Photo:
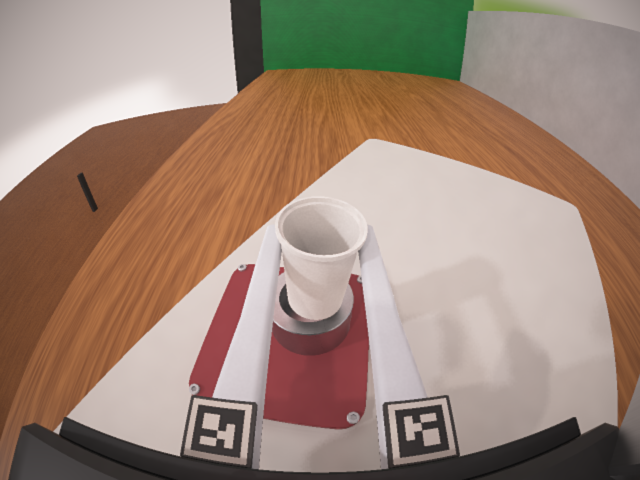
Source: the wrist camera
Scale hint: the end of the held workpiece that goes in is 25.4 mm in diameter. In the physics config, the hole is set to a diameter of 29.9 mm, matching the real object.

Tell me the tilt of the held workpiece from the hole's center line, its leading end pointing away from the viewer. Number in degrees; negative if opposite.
3

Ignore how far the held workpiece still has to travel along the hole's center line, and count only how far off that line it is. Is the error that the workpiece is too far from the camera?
No

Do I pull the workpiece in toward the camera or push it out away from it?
Push it out away from the camera, 4.6 mm.
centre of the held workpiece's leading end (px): (315, 296)
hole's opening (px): (309, 296)
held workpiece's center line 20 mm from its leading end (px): (317, 268)
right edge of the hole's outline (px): (339, 295)
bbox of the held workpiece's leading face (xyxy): [288, 275, 342, 319]
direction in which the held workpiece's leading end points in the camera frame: [-0.06, 0.72, 0.69]
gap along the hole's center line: 5.9 mm
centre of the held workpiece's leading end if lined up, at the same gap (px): (308, 289)
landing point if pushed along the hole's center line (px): (315, 304)
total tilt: 5°
